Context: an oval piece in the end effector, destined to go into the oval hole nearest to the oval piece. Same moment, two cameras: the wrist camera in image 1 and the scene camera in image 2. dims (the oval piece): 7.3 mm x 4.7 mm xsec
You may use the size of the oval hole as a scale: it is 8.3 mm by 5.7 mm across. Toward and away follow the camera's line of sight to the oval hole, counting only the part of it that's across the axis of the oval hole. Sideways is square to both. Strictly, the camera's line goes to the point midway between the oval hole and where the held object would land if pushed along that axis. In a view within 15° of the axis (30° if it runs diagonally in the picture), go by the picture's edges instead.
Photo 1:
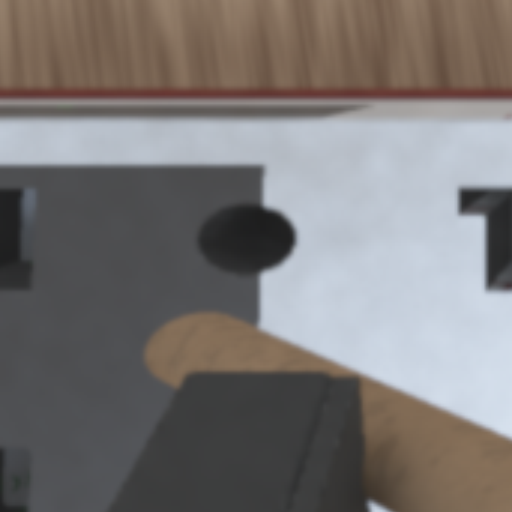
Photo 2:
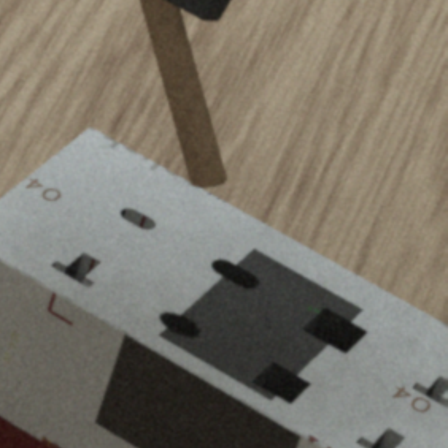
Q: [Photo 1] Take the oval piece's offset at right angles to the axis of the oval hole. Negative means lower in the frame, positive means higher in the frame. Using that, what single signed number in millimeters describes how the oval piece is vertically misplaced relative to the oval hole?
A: -5.4 mm
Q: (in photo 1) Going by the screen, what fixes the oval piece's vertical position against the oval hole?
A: Bring it higher
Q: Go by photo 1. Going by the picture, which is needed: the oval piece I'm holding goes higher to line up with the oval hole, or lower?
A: higher
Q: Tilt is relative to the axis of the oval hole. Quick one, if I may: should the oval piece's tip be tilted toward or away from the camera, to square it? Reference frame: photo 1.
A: Toward
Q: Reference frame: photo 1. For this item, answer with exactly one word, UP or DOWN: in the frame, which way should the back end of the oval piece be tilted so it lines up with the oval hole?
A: UP
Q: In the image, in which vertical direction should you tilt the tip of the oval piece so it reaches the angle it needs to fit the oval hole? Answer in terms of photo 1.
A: Down
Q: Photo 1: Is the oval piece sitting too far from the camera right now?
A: No
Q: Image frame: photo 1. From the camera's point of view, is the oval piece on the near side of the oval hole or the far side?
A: The near side.
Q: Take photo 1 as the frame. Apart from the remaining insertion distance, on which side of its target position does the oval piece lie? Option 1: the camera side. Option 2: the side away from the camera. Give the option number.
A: 1
